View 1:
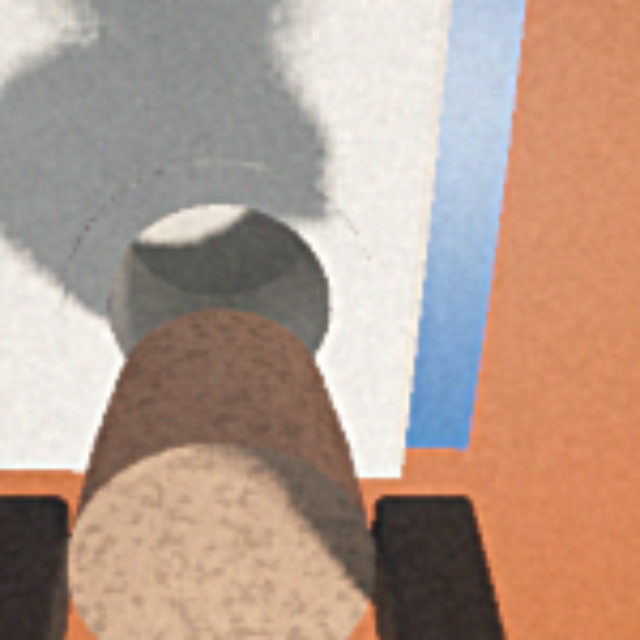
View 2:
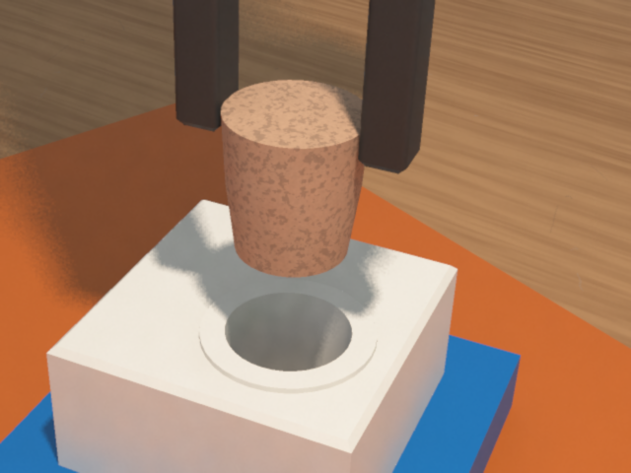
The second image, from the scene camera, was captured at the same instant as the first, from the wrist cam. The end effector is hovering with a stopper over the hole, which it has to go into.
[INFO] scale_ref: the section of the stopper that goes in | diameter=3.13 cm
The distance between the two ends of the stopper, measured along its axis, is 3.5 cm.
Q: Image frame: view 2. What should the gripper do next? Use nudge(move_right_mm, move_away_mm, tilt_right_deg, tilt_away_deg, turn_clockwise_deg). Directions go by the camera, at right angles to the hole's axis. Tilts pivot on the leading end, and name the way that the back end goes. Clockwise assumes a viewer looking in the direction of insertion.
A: nudge(0.1, 0.2, 0, 0, 0)
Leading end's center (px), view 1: [220, 403]
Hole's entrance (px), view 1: [219, 308]
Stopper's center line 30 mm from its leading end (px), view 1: [221, 545]
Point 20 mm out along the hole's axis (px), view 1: [220, 379]
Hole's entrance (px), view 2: [288, 330]
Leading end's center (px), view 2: [291, 244]
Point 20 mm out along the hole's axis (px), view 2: [291, 264]
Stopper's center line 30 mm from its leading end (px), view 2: [295, 132]
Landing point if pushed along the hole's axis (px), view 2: [288, 330]
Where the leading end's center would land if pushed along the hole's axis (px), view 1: [219, 309]
